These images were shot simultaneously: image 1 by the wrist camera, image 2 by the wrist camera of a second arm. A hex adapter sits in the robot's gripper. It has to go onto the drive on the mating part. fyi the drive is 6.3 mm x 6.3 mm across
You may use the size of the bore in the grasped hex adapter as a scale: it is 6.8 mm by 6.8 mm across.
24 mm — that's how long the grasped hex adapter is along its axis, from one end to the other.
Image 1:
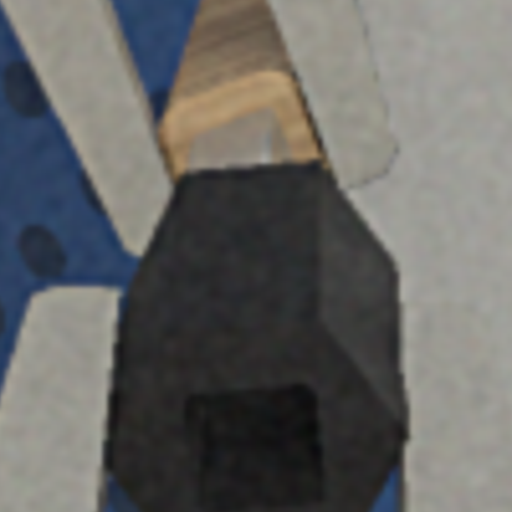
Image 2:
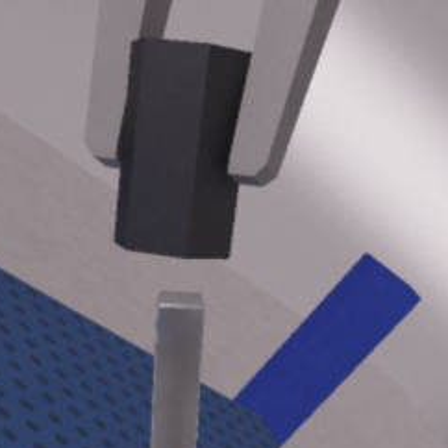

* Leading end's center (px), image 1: [262, 274]
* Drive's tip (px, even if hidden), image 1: [235, 259]
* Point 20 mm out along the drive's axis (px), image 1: [226, 335]
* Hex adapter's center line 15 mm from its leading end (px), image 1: [258, 377]
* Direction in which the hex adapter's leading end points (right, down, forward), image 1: [0.01, -0.41, 0.91]
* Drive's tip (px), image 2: [181, 297]
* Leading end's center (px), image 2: [170, 251]
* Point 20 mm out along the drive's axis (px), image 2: [190, 137]
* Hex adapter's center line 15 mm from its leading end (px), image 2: [184, 127]
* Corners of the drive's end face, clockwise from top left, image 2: [158, 289], [205, 292], [205, 306], [156, 303]
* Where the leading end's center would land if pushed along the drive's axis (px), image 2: [168, 296]
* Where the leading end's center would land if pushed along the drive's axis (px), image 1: [263, 253]
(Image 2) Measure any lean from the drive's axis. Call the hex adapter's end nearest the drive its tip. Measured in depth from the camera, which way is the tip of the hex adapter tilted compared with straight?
Toward the camera
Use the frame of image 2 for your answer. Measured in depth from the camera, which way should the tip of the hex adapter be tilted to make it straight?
Away from the camera
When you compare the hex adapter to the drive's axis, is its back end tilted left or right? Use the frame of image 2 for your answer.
Right
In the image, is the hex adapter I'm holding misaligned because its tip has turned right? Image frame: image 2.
No
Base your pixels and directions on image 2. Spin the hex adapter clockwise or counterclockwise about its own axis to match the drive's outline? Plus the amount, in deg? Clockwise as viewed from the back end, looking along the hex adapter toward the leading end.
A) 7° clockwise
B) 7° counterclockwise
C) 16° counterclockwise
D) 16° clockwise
C
